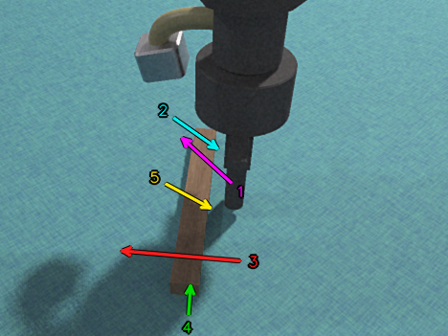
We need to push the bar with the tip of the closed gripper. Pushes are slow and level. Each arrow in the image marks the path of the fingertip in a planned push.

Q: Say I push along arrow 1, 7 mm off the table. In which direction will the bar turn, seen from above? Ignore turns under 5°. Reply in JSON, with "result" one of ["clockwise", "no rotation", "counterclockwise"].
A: {"result": "counterclockwise"}
